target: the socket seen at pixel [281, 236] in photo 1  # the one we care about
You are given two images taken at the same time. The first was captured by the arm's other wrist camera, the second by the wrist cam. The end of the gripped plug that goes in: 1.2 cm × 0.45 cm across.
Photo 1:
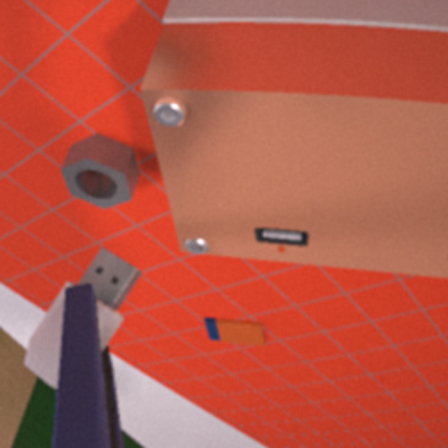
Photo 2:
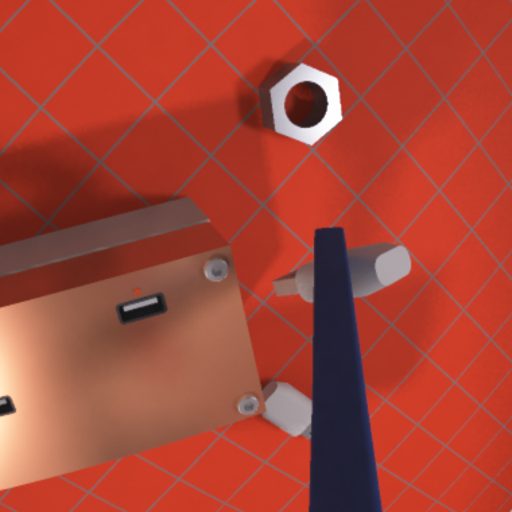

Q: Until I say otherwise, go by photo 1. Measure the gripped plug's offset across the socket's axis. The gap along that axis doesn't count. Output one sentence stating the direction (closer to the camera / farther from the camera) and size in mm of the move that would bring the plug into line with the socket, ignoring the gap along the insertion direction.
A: Move it 9.9 mm closer to the camera.

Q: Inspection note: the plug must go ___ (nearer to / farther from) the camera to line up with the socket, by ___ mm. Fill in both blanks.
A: Nearer to, 9.9 mm

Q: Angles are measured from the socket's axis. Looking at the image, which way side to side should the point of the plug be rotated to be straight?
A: Left

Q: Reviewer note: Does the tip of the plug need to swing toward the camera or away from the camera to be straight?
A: The tip needs to swing 25° away from the camera.

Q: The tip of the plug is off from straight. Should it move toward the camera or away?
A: away

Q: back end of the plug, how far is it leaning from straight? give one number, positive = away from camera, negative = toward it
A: +25°

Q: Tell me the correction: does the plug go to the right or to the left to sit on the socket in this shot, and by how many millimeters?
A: To the right, 38.6 millimeters
